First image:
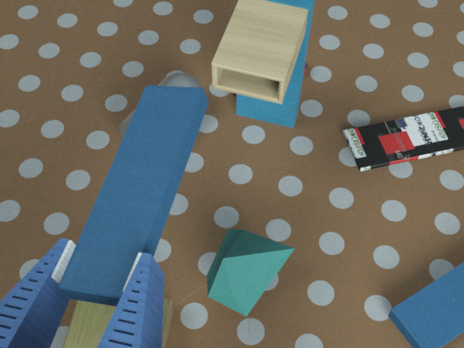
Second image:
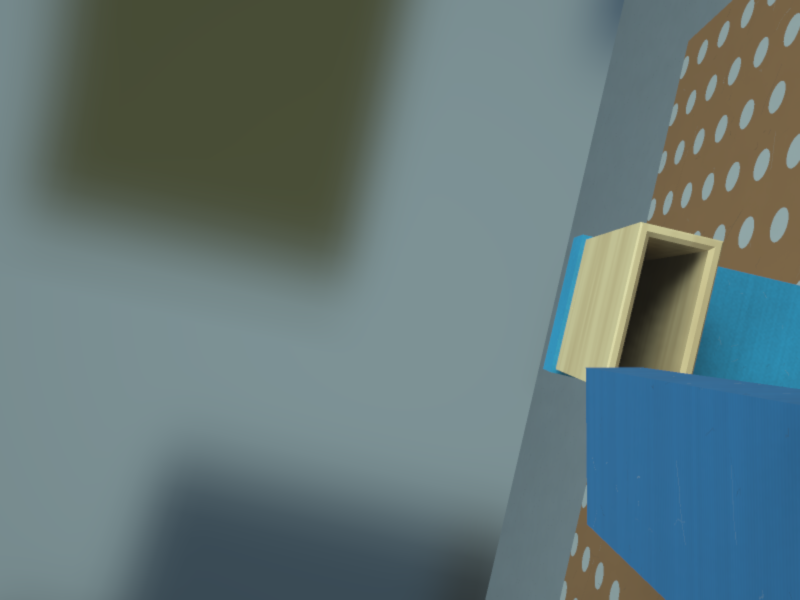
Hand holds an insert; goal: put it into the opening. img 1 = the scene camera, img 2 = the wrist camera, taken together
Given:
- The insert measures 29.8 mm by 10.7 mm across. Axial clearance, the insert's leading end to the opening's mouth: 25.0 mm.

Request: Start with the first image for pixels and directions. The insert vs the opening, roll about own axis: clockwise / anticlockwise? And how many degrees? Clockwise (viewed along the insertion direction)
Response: anticlockwise, 13°

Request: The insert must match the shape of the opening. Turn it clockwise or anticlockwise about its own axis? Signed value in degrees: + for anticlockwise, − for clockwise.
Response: -13

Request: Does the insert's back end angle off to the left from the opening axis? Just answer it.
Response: no

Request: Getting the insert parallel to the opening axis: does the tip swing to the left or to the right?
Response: right

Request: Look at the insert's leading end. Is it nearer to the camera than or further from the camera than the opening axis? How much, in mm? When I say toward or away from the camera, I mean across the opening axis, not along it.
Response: nearer, 3.7 mm

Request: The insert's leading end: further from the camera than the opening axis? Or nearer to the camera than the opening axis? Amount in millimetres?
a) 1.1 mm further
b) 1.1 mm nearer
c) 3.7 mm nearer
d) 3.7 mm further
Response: c

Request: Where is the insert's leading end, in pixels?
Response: x=177, y=93

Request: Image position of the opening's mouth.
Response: x=246, y=84

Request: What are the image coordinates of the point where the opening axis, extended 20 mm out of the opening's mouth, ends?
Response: x=235, y=113

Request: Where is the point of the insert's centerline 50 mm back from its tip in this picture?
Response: x=144, y=177

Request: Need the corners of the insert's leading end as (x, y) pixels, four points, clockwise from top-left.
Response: x=148, y=85, x=202, y=87, x=207, y=100, x=154, y=98

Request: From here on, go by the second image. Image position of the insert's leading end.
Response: x=613, y=445

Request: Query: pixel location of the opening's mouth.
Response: x=663, y=315

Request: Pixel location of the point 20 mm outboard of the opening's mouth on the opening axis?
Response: x=696, y=316

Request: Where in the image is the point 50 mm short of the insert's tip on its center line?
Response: x=718, y=497

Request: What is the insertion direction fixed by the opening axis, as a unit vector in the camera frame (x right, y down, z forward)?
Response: [0.00, 0.00, 1.00]

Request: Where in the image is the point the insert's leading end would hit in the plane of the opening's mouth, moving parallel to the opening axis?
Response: x=583, y=425

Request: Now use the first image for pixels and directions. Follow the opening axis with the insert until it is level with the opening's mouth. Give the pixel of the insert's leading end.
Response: x=194, y=56
